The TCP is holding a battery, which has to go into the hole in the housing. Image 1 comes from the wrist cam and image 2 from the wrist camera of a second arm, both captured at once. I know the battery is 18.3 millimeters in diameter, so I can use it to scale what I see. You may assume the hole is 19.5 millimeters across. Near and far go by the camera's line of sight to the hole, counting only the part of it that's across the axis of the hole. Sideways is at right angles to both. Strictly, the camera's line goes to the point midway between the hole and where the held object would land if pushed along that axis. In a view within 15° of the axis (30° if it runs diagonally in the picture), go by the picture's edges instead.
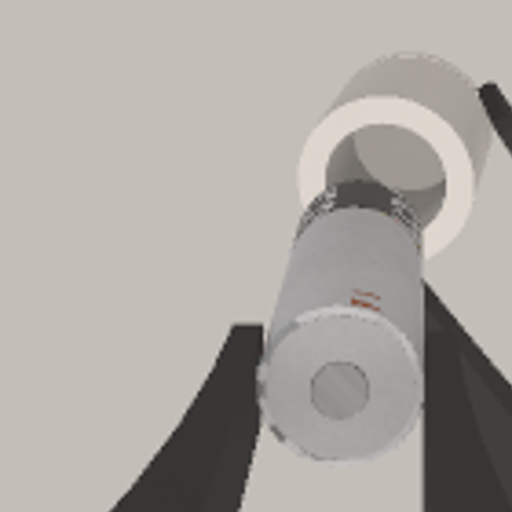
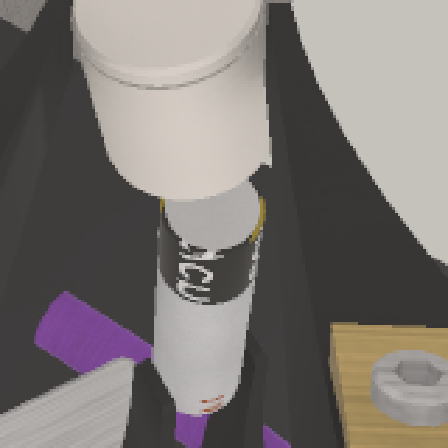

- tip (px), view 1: (359, 240)
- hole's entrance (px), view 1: (385, 182)
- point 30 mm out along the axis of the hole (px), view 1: (353, 245)
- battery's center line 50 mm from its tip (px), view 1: (345, 345)
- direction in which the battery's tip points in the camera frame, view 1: [0.03, -0.21, 0.98]
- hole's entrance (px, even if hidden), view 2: (190, 123)
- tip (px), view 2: (212, 206)
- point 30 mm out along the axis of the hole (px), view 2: (210, 222)
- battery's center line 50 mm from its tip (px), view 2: (199, 338)
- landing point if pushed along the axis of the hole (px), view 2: (197, 130)
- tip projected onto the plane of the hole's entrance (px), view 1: (383, 194)

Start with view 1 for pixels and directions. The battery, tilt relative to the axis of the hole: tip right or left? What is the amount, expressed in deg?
left, 5°

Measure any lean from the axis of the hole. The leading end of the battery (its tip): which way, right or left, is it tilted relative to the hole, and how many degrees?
Left, 5°

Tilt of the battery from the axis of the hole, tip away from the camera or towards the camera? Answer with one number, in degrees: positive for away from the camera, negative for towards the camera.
+8

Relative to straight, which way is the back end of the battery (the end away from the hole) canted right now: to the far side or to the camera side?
Camera side

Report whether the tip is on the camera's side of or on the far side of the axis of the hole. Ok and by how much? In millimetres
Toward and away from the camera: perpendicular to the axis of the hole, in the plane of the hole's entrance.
far side, 1.8 mm

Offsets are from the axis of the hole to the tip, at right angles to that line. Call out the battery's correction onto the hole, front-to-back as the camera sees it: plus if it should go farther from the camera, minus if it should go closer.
-1.8 mm

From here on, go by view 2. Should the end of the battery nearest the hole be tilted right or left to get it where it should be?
left

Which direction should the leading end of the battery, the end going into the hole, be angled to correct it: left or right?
left
